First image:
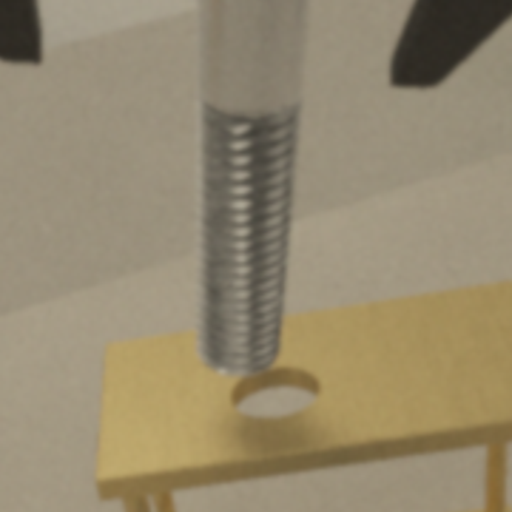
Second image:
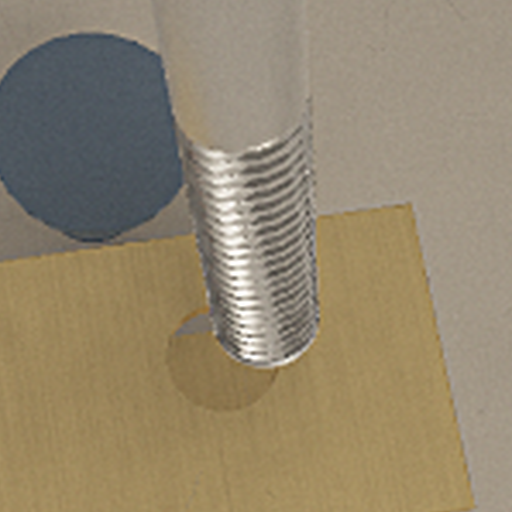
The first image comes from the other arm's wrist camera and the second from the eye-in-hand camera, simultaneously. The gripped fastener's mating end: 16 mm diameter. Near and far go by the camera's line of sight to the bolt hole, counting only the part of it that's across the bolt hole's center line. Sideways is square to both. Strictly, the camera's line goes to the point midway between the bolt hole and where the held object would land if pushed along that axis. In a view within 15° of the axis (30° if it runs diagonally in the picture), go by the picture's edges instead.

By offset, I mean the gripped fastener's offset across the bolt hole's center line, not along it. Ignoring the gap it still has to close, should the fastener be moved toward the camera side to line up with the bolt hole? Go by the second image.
Yes
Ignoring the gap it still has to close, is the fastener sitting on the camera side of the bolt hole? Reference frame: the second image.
No
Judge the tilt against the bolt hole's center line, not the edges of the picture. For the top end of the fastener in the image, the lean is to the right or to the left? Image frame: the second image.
left
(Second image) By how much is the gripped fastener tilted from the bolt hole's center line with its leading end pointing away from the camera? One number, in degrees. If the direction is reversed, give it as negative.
-8
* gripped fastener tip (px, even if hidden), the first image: (238,349)
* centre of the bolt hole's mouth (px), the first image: (274,391)
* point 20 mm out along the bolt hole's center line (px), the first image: (262,298)
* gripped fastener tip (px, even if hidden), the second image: (266,323)
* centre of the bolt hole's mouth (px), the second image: (222,356)
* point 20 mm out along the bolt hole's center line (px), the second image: (237,321)
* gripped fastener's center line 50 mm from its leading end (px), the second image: (241,111)
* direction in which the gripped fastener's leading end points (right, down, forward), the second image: [0.12, 0.39, 0.91]
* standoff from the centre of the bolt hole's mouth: 11 mm
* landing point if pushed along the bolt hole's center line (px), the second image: (257,343)
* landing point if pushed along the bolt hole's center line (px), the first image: (246,399)
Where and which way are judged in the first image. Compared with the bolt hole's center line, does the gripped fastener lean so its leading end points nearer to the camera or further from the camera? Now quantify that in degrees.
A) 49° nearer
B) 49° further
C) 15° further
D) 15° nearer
C
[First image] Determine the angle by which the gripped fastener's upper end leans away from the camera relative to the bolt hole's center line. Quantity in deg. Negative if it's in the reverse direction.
-15
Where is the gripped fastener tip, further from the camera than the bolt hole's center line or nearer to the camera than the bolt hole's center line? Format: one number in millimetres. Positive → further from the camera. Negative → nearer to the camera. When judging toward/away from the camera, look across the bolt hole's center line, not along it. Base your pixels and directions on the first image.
-1
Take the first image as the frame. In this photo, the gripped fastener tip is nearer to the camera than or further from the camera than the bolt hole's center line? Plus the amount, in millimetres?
nearer, 1 mm
